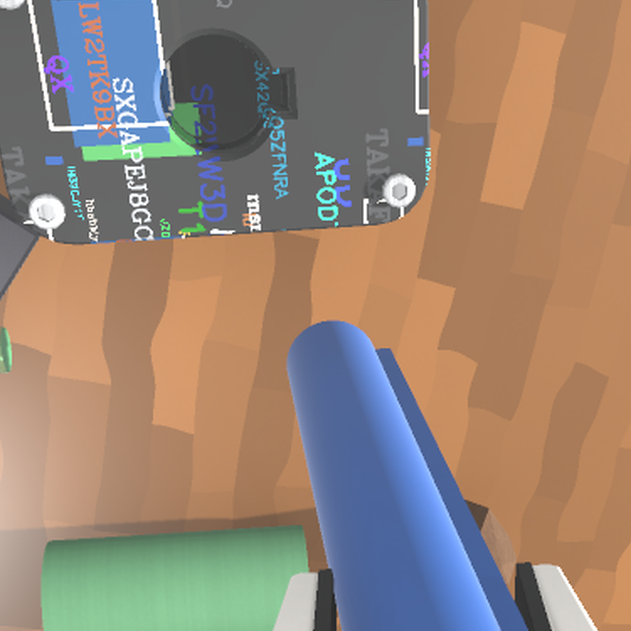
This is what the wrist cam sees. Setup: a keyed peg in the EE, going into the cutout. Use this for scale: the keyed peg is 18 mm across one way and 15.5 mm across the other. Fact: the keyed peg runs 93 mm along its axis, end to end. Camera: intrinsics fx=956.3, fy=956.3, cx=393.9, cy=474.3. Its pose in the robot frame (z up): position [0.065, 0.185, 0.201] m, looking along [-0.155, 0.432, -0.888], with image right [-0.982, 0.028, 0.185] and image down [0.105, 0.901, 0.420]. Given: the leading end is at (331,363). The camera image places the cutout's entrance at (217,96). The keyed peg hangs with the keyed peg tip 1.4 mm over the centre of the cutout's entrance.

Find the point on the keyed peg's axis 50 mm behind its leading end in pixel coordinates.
(378,506)

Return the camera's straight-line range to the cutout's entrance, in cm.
15.9 cm

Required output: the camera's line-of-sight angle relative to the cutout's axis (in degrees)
3.8 degrees

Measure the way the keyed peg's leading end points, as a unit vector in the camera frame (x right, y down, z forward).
[-0.18, -0.46, 0.87]

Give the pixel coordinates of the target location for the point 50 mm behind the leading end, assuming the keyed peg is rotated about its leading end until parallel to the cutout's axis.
(382,488)

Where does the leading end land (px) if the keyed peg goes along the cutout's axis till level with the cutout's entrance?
(330,360)

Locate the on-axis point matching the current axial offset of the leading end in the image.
(218,97)

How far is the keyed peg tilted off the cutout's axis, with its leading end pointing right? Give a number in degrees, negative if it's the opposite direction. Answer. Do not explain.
+0.6

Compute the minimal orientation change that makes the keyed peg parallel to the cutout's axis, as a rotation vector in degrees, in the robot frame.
[3, -1, 0]

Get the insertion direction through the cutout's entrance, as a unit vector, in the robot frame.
[0.00, 0.00, -1.00]

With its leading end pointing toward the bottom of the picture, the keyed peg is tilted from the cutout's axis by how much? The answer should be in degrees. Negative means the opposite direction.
-2.8

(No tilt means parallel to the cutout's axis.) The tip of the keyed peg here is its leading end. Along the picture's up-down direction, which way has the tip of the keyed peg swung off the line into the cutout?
Upward

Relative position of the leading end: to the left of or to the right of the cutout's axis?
Right

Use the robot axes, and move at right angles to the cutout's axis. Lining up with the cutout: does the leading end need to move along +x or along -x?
+x

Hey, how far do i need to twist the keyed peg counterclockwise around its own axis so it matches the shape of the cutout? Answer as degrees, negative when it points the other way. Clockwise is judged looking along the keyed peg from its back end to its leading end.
+0.3

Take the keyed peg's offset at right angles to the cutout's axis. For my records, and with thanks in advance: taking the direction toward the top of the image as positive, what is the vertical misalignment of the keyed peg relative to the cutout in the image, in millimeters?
-43 mm

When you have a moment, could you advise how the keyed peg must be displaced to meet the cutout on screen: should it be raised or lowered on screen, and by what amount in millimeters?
Raised, 43 mm
